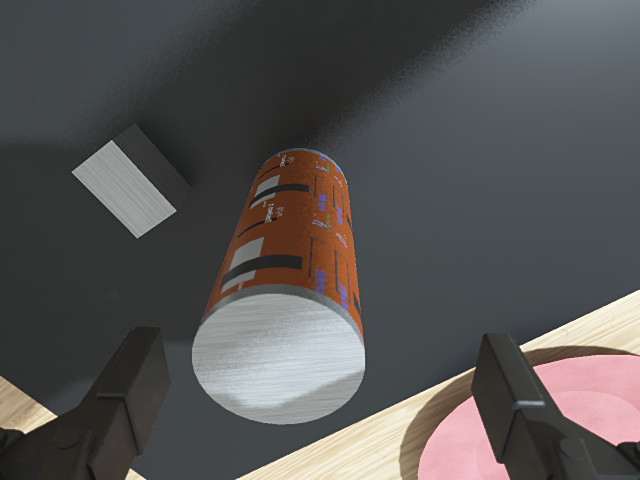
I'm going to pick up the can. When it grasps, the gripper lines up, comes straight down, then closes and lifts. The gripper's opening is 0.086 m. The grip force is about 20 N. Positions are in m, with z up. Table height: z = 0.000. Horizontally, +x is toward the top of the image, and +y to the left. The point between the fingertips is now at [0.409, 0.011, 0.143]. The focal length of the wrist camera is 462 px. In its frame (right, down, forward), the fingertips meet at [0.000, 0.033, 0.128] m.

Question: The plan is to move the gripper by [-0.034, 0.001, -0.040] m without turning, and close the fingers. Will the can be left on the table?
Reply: Yes
